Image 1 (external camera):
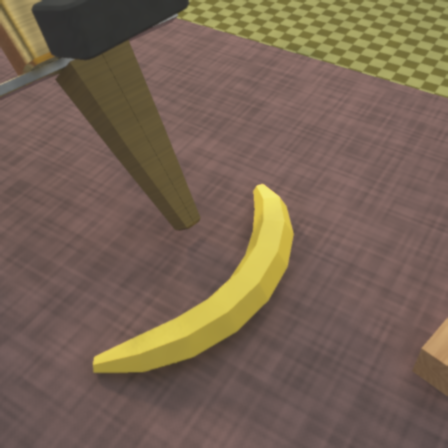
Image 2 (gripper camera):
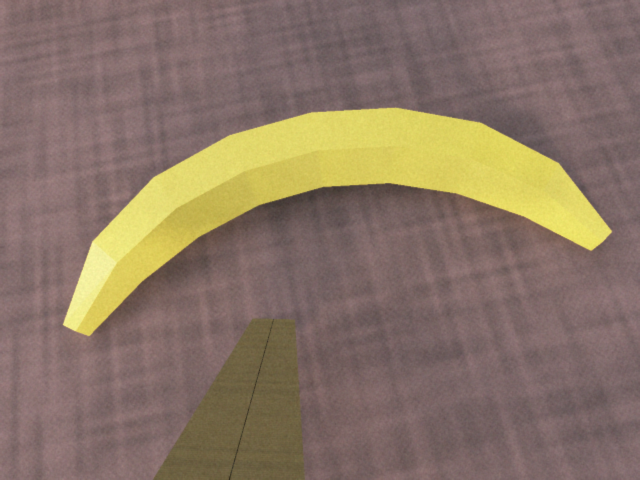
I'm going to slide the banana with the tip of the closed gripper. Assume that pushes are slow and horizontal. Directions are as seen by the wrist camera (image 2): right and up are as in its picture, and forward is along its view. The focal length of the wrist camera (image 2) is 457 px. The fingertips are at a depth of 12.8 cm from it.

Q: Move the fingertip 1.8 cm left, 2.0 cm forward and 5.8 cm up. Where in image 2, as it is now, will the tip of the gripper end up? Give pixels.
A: (226, 146)

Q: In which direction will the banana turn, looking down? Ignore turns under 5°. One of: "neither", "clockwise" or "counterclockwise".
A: clockwise
